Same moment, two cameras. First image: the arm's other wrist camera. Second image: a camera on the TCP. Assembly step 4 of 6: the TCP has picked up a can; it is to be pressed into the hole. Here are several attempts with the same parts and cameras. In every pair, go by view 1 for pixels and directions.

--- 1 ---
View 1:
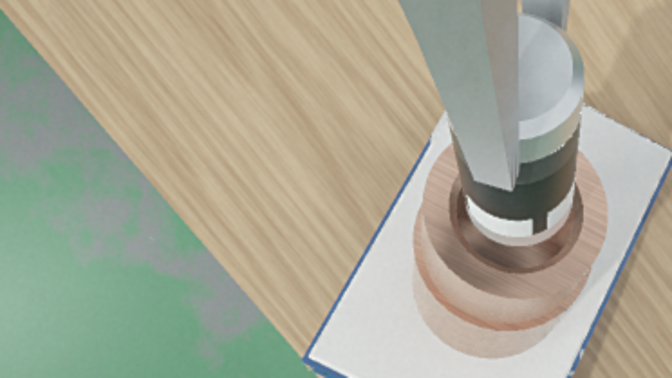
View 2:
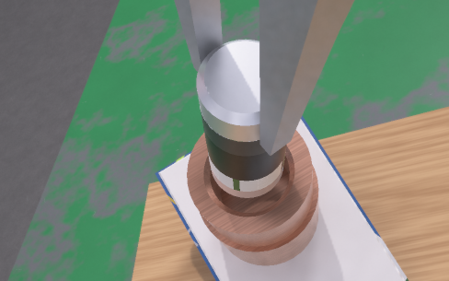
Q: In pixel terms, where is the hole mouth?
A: (517, 208)

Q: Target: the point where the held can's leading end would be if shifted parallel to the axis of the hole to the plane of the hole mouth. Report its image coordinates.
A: (516, 208)

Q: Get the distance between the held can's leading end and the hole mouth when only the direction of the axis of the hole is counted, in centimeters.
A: 0.48 cm

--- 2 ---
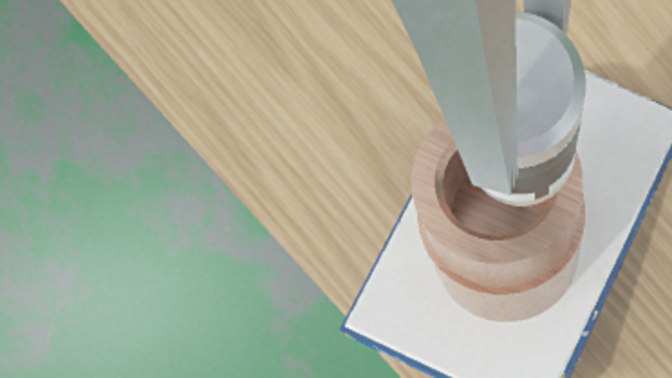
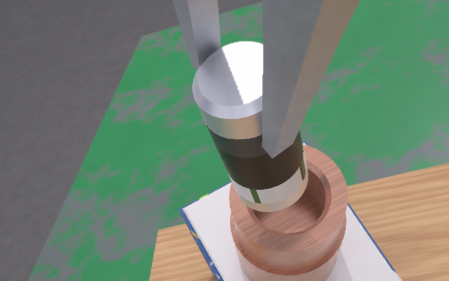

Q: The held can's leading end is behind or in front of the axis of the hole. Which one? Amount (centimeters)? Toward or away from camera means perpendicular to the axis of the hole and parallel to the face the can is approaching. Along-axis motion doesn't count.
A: in front, 0.24 cm

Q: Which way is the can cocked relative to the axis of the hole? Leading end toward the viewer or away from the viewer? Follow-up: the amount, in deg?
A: away, 11°

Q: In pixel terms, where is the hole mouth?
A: (497, 180)

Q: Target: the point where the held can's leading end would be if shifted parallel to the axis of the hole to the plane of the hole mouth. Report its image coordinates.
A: (523, 187)

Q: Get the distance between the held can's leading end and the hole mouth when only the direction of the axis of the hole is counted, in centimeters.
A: 1.91 cm

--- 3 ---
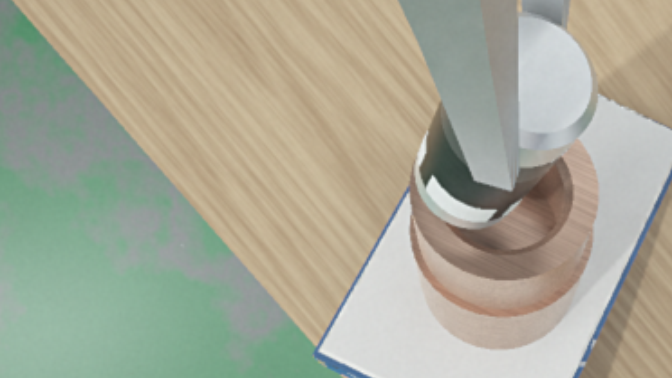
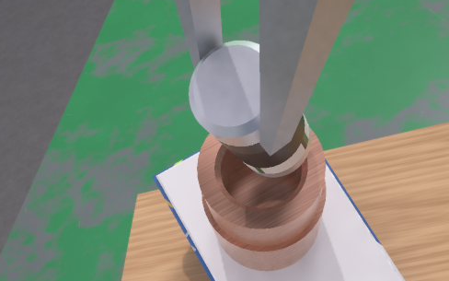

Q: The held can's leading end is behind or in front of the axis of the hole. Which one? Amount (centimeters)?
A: behind, 0.05 cm

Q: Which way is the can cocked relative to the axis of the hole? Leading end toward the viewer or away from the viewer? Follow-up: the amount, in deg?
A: away, 5°

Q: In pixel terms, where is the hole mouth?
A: (505, 189)

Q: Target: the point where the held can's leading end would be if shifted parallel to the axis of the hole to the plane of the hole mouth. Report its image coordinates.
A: (467, 186)

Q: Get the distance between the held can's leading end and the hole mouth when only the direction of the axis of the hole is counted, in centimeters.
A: 0.36 cm

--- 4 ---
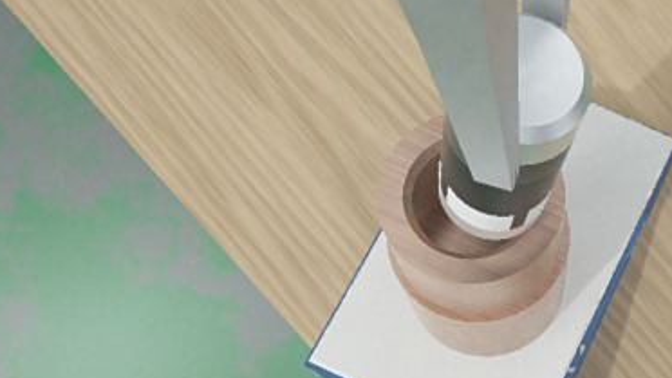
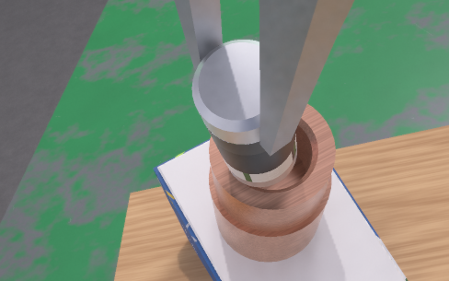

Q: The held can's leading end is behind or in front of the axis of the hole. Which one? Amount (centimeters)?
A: in front, 0.18 cm

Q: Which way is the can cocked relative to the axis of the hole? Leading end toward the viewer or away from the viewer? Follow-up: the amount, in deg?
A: away, 4°

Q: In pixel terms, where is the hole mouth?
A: (471, 194)

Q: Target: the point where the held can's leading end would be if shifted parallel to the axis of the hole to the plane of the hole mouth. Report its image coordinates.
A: (492, 198)

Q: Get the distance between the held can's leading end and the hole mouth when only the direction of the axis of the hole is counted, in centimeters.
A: 0.36 cm

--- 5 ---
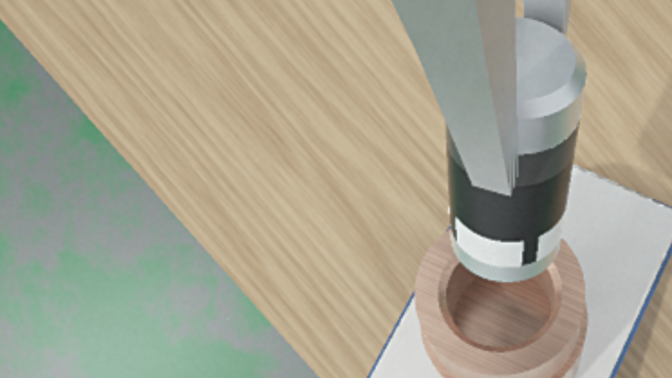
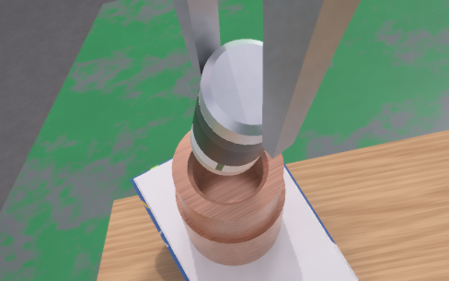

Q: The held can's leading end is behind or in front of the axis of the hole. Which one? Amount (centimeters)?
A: behind, 0.21 cm

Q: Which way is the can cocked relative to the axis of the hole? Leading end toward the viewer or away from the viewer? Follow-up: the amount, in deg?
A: toward, 15°

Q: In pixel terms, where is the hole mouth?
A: (500, 291)

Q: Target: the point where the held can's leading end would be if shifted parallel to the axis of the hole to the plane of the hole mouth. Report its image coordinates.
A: (510, 282)

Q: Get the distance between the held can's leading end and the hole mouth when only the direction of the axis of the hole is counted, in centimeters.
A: 2.64 cm
